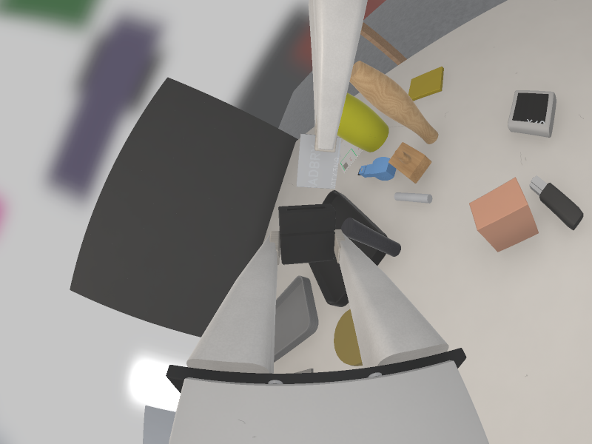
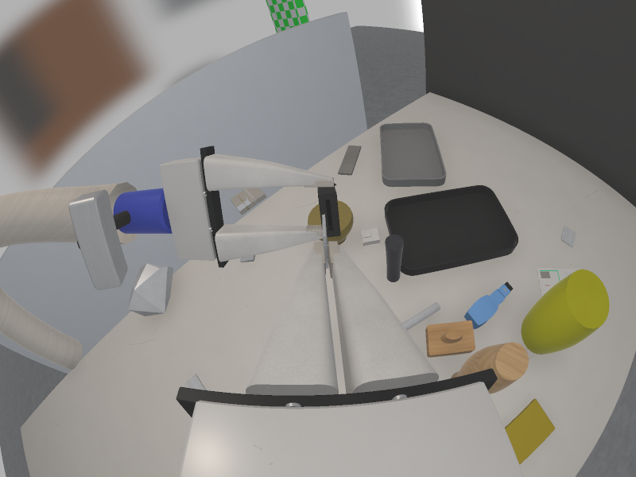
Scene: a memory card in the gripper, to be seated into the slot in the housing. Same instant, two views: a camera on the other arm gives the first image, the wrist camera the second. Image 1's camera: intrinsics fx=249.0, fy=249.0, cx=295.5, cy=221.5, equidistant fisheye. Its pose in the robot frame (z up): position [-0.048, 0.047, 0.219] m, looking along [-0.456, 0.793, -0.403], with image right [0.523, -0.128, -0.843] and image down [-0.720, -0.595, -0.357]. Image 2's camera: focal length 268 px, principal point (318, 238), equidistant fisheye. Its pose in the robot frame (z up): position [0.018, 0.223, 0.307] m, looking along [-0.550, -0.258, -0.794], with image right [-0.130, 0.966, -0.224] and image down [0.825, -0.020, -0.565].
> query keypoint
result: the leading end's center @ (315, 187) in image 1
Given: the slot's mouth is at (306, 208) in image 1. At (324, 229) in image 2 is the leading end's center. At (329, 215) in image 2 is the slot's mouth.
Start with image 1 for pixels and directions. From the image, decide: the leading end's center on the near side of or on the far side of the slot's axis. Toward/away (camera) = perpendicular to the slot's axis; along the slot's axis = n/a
Near side

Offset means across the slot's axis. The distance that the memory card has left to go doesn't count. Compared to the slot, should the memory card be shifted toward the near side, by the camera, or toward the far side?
Toward the far side, 4 mm.

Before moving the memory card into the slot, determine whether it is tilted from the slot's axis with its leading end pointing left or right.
Left

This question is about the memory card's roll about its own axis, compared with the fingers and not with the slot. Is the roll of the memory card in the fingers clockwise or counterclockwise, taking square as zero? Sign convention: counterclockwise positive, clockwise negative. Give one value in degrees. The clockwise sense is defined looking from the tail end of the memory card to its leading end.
5

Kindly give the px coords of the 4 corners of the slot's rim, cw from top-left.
(286, 208), (325, 206), (326, 208), (287, 210)

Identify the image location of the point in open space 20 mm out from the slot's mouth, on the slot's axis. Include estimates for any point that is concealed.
(306, 178)

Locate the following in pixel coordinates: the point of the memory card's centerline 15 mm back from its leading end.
(318, 163)

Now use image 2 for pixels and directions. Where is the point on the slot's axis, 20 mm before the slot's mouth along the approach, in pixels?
(331, 224)

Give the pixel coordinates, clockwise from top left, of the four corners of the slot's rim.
(325, 200), (330, 199), (333, 230), (329, 231)

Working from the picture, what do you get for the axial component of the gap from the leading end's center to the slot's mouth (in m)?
0.015

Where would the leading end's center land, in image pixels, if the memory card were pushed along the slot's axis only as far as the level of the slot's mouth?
(324, 222)

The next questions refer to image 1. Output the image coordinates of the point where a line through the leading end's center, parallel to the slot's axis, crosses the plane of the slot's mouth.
(315, 210)

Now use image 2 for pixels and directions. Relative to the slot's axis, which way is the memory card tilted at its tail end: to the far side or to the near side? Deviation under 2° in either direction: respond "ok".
Far side

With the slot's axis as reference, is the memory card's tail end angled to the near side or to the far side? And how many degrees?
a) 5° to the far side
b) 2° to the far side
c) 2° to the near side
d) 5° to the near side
a

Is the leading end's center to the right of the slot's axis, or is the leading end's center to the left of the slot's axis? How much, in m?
0.005 m left

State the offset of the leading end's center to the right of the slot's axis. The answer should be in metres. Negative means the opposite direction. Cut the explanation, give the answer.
-0.005
